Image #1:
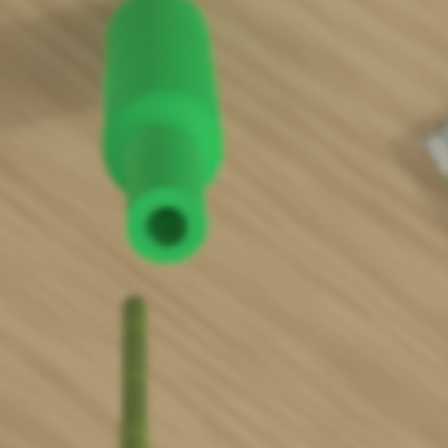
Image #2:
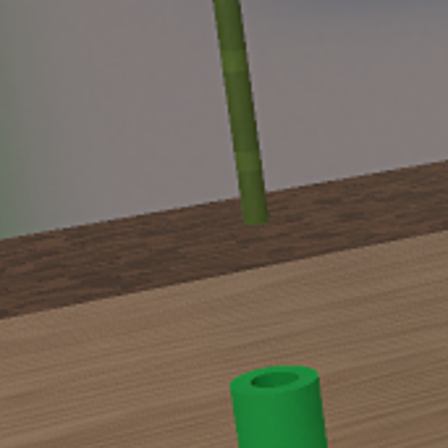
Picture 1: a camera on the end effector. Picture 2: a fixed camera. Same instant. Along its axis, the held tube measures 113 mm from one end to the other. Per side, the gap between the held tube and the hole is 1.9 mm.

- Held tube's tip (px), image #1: (134, 306)
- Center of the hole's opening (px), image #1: (166, 227)
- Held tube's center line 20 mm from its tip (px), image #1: (134, 365)
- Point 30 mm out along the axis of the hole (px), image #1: (170, 304)
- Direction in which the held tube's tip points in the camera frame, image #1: [0.00, -0.53, 0.85]
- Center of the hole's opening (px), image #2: (274, 379)
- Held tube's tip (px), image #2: (256, 222)
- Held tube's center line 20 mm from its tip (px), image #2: (239, 99)
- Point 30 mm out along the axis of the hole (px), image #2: (249, 201)
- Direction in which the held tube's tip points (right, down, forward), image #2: [0.08, 0.94, 0.34]
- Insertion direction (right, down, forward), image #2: [0.08, 0.94, 0.34]
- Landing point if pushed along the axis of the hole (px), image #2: (276, 367)
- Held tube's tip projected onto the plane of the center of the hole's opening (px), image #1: (134, 241)
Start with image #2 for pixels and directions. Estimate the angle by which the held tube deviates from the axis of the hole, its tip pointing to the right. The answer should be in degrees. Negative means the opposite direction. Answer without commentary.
0
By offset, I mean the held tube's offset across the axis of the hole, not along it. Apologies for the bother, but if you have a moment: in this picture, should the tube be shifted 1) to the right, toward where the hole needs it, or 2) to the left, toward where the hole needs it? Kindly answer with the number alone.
2
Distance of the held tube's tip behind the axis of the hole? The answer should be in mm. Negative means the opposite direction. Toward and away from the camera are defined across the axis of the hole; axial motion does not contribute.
6.3
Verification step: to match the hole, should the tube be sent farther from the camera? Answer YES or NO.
NO
